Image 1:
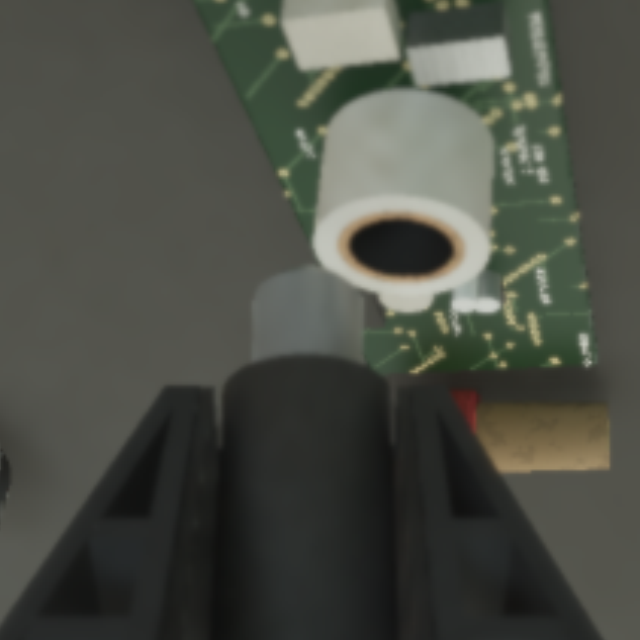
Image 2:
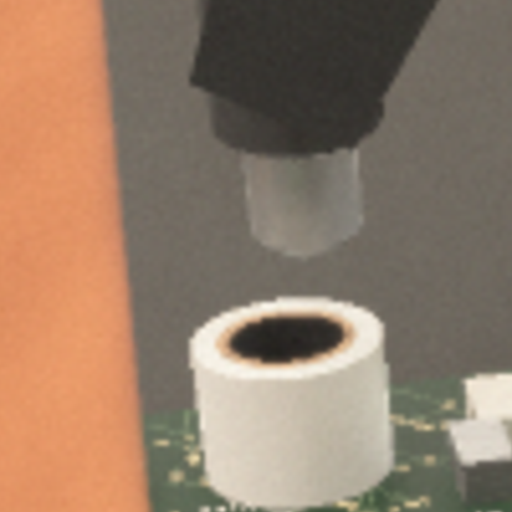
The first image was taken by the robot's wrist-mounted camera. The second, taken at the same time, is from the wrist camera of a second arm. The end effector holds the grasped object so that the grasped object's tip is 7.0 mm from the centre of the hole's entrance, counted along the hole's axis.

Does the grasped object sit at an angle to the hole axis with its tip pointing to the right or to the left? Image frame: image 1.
Left

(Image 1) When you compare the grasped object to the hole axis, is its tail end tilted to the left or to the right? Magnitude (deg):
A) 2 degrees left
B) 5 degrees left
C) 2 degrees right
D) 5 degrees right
D

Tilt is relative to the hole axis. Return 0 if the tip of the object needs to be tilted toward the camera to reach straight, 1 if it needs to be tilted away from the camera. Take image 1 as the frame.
0

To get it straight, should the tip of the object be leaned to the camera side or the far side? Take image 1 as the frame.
Lean it 2° to the camera side.

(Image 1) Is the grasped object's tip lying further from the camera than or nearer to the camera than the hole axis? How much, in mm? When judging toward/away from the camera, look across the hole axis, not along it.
Nearer, 1.1 mm
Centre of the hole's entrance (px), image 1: [401, 248]
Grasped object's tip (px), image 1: [308, 286]
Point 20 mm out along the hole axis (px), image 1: [389, 402]
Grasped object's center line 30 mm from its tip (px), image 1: [305, 536]
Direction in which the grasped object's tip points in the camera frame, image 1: [0.00, -0.87, 0.49]
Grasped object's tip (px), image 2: [307, 238]
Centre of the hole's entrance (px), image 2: [286, 338]
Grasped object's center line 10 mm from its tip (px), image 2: [300, 153]
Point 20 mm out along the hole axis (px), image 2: [267, 158]
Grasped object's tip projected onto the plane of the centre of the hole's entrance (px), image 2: [314, 299]
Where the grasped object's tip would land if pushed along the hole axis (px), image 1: [314, 235]

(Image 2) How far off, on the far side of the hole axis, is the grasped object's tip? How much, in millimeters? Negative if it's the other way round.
9.7

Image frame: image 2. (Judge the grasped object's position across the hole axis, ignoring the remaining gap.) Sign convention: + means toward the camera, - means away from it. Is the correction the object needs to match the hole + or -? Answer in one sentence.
The correction is +.

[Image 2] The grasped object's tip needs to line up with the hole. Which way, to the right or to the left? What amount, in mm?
Left, 3.3 mm

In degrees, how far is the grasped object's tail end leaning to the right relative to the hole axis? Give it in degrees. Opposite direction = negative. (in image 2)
0

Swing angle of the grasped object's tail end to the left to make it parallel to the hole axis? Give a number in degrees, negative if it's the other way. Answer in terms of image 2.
0
